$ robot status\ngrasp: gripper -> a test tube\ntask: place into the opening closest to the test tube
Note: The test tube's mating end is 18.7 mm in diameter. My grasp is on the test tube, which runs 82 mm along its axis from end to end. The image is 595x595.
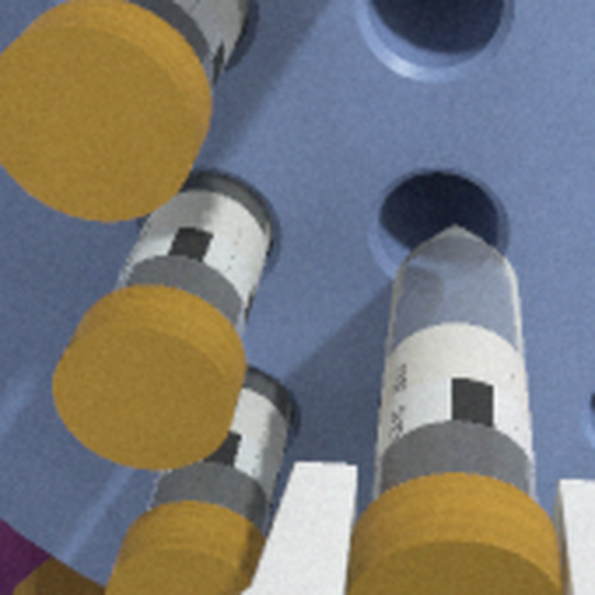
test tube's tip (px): (455, 239)
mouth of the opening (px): (438, 232)
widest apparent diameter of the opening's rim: 123 px
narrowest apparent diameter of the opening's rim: 109 px
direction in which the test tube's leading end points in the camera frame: [-0.02, -0.56, 0.83]
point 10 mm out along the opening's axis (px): (437, 263)
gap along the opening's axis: 0.1 mm
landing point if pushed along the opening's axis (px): (455, 238)
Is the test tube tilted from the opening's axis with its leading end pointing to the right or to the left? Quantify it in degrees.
0°
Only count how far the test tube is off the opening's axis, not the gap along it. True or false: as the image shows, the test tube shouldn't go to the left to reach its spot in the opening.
False
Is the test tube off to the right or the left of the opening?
It's off to the right.
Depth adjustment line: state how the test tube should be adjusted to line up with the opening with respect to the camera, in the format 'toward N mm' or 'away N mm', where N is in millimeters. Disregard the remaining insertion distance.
toward 1.0 mm
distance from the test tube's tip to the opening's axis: 2.9 mm
